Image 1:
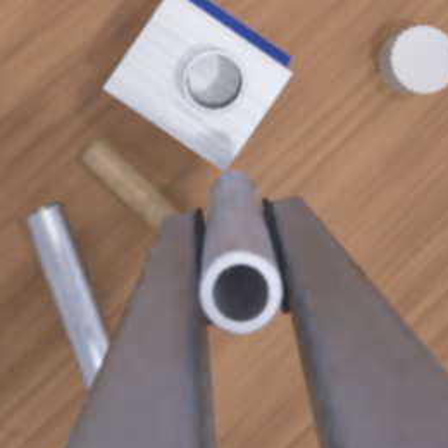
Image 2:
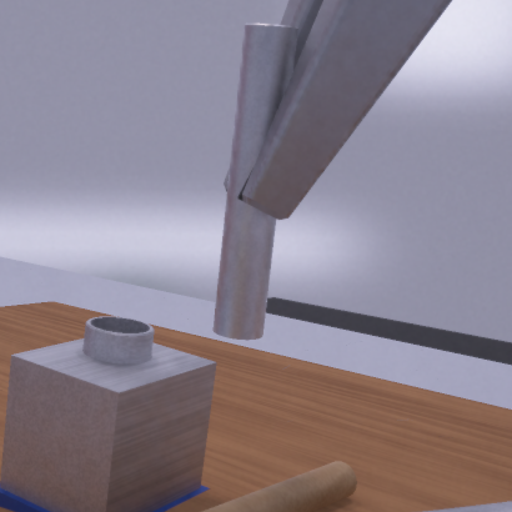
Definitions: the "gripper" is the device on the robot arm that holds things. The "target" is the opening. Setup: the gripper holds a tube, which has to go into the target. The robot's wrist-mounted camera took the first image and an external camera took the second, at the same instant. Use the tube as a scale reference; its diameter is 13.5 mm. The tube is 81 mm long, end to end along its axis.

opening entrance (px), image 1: (214, 81)
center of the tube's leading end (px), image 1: (233, 194)
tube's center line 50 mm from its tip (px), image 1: (237, 241)
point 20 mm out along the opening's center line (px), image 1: (215, 86)
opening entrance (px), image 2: (120, 325)
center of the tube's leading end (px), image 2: (237, 332)
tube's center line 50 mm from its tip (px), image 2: (258, 147)
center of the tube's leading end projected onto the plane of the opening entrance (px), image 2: (237, 333)
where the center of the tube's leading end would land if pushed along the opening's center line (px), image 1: (233, 194)
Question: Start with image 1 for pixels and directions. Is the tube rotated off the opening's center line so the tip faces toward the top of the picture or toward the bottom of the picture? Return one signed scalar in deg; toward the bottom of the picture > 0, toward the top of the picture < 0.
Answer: 1
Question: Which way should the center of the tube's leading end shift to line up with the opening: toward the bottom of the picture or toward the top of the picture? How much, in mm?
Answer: up, 31.7 mm
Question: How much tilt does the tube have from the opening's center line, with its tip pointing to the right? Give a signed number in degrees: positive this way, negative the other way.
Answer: 1
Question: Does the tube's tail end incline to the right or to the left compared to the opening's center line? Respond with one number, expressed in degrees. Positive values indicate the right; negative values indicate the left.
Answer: -1
